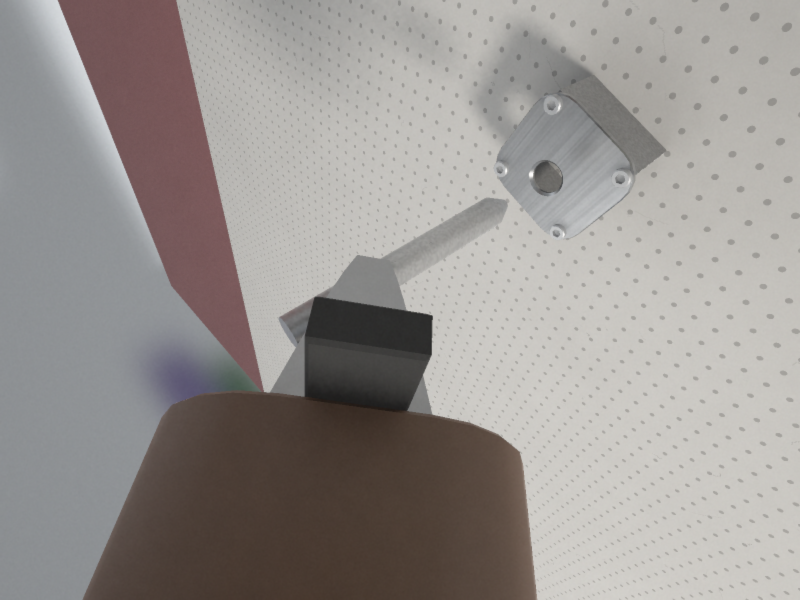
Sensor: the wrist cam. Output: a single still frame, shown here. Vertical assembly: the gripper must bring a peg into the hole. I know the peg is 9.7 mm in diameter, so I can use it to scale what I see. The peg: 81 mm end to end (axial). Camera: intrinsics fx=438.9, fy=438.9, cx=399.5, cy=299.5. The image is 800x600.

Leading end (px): [503, 204]
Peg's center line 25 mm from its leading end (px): [447, 237]
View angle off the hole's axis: 35°
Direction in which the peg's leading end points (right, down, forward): [0.78, -0.50, 0.39]
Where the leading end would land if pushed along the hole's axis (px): [545, 178]
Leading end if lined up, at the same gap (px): [503, 204]

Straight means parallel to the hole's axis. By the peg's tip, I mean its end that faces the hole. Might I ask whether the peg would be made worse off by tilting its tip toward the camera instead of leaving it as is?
Yes

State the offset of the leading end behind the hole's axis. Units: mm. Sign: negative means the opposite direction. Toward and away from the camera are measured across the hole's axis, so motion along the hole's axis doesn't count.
-0.1
